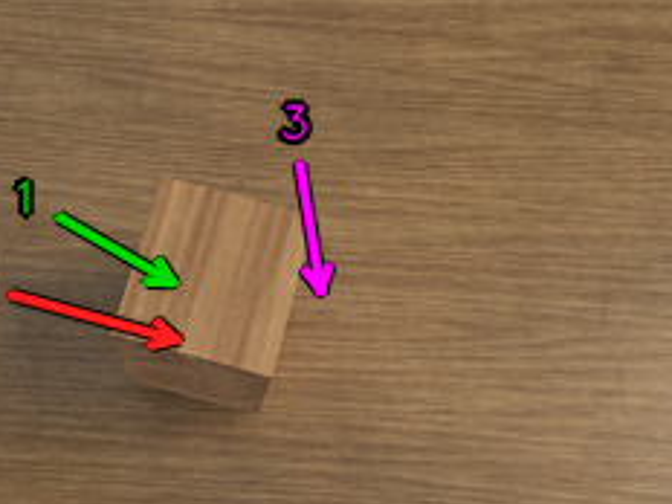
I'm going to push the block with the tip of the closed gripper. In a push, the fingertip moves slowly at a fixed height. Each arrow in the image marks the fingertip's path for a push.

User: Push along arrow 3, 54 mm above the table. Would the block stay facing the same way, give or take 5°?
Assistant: No
